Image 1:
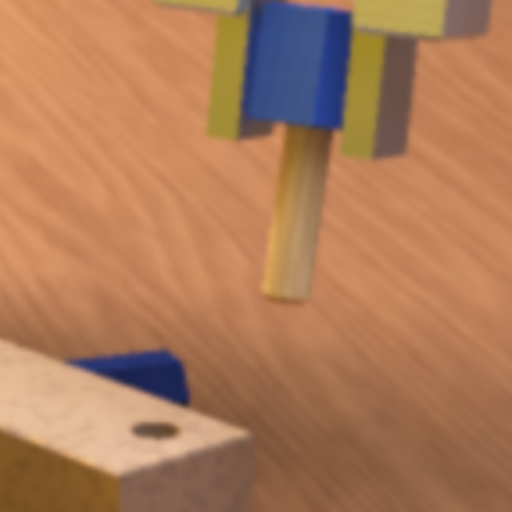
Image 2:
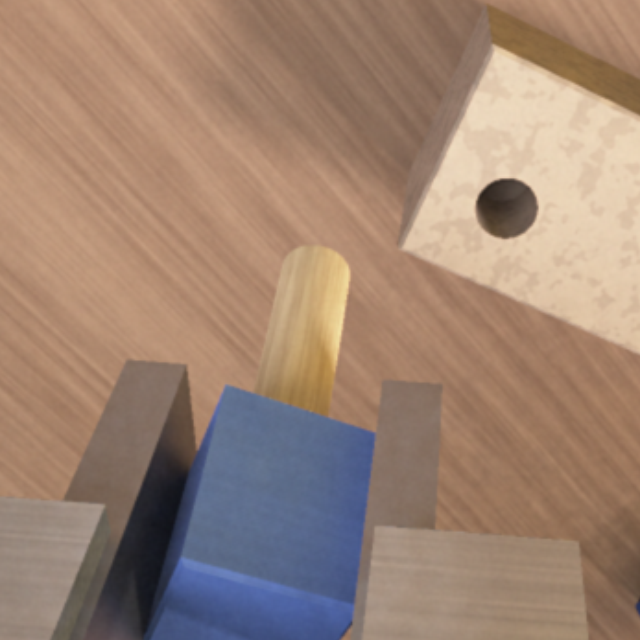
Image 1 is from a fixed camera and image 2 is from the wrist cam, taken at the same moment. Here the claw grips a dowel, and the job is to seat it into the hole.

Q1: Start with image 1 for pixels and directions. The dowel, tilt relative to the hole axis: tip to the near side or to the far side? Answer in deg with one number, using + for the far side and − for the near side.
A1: -15.1
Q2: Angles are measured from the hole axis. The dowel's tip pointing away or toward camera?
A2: toward
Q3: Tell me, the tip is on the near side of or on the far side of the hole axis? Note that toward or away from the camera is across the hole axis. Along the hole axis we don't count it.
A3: near side
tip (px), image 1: [285, 303]
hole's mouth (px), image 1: [156, 430]
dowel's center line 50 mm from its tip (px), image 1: [326, 10]
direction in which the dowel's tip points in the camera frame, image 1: [-0.13, 0.99, 0.06]
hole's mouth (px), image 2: [506, 208]
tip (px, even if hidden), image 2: [317, 266]
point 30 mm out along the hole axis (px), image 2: [516, 290]
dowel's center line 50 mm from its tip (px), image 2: [247, 630]
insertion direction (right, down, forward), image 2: [0.04, -0.50, 0.86]
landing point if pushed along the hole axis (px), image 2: [341, 196]
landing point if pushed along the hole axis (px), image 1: [280, 454]
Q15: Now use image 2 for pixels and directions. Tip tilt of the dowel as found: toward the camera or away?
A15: As found, the tip is tilted 16.4° toward the camera.
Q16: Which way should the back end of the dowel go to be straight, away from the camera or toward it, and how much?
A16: Toward the camera, 16.4 degrees.
